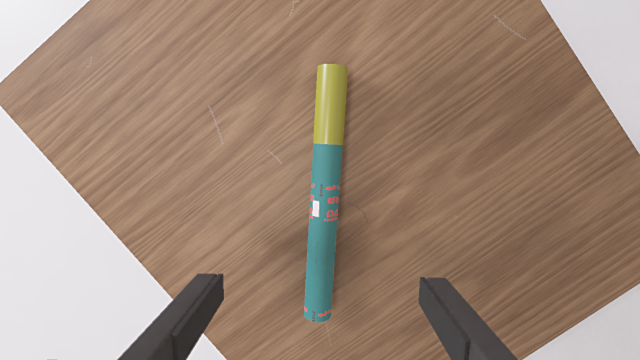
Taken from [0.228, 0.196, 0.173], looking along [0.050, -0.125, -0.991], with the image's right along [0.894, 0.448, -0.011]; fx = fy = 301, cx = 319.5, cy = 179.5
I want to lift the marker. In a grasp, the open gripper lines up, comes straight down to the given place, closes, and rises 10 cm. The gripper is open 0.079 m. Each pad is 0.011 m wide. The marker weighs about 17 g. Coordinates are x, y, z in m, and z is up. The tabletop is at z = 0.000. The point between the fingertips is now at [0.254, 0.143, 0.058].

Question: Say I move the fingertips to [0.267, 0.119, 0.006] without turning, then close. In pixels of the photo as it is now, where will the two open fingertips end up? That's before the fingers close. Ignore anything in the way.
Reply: [257, 286] and [391, 289]

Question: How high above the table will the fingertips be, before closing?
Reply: 0.006 m

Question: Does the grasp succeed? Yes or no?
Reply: Yes
